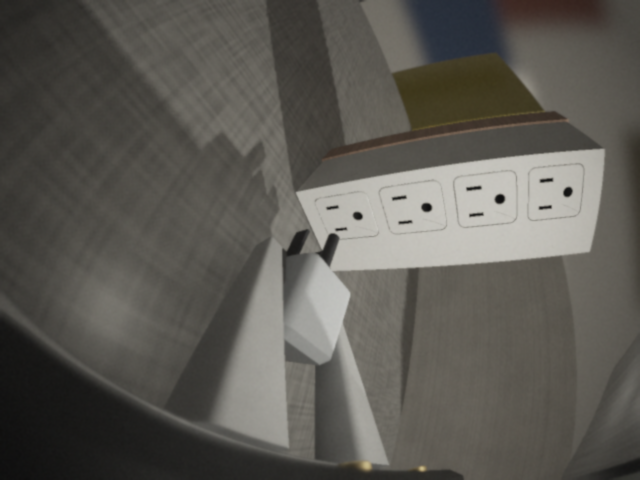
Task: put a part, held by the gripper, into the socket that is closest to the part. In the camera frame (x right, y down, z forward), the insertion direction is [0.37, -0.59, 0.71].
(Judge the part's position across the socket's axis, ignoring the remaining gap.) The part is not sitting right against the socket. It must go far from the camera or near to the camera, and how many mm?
Far from the camera, by 4.6 mm.

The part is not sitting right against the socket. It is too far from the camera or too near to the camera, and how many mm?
Too near to the camera, by 4.6 mm.

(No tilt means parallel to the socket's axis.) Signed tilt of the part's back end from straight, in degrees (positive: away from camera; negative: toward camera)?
+6°

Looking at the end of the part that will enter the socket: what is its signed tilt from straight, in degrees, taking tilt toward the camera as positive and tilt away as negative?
6°

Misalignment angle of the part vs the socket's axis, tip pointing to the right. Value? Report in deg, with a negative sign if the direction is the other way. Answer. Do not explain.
-6

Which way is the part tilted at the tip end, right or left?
Left

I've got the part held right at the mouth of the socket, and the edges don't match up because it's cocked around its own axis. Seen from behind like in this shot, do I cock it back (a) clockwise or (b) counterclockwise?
a

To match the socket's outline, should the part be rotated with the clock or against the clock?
with
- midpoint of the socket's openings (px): x=346, y=217
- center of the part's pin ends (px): x=322, y=239
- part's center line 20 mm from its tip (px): x=305, y=279
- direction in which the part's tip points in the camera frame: [0.31, -0.70, 0.64]
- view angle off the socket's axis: 38°
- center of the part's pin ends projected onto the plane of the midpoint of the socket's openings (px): x=341, y=205
